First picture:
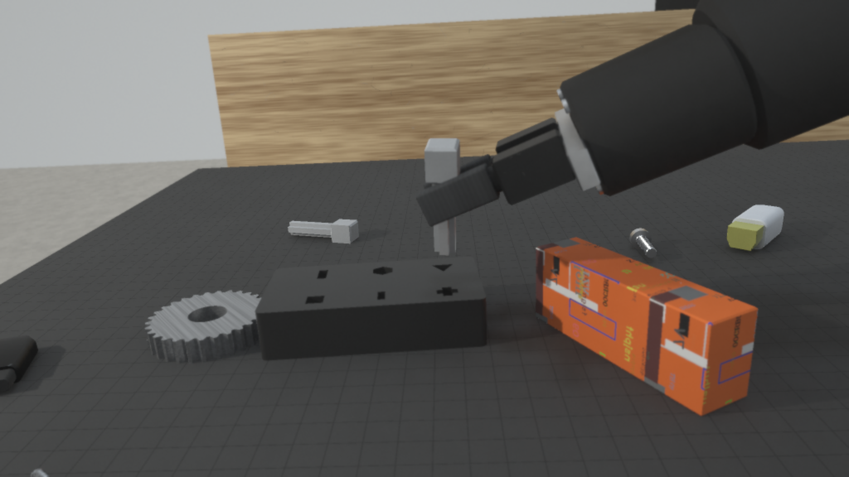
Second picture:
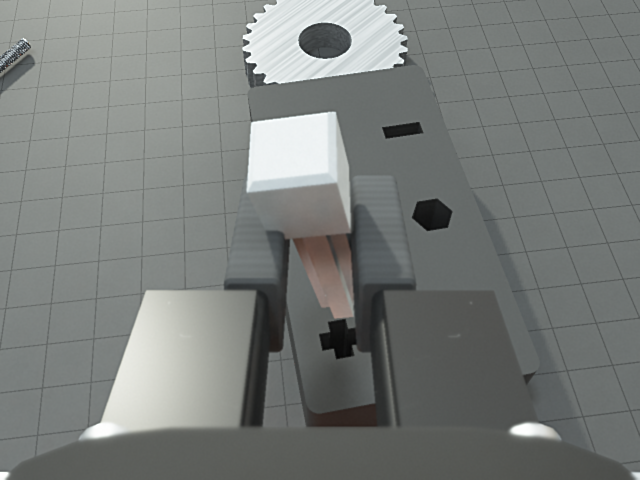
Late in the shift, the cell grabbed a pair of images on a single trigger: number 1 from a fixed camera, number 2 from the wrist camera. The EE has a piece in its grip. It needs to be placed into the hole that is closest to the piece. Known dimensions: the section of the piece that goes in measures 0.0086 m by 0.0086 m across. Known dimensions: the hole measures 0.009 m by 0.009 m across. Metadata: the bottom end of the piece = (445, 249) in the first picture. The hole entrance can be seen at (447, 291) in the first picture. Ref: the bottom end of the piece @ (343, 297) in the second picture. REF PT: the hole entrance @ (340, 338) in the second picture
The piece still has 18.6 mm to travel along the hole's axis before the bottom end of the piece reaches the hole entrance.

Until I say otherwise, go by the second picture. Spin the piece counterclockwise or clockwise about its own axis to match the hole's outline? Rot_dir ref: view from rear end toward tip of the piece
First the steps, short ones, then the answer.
Across its tip, its midline runs from (321, 299) to (365, 295)
Matched to the hole, that would run from (321, 302) to (365, 291)
So it's rolled about 11° clockwise
=> Counterclockwise
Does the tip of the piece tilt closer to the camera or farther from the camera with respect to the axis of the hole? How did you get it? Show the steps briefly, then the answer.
Tip at (343, 297)
30 mm back along its center line: (313, 212)
If it were straight, that would be at (349, 204)
The difference has a component of 7.9 px closer to the camera
At about 5.26 px/mm, that's 7.9 / 5.26 = 1.5 mm
Its rear end leans asin(1.5 / 30) = 3° that way, so its tip points farther from the camera
=> Farther
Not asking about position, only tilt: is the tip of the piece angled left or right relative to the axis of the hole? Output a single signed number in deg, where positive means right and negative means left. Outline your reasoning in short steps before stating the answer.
Tip at (343, 297)
30 mm back along its center line: (313, 212)
If it were straight, that would be at (349, 204)
The difference has a component of 34.6 px left
At about 6.48 px/mm, that's 34.6 / 6.48 = 5.3 mm
Its rear end leans asin(5.3 / 30) = 10° that way, so its tip points right
=> +10
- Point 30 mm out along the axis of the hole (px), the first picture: (444, 223)
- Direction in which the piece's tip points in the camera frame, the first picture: [0.04, 0.87, 0.49]
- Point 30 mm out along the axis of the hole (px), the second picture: (345, 267)
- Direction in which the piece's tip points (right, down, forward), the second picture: [0.18, 0.51, 0.84]
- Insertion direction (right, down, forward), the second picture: [0.00, 0.55, 0.84]
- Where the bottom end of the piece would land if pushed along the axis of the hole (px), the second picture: (340, 338)
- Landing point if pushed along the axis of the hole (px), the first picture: (447, 291)
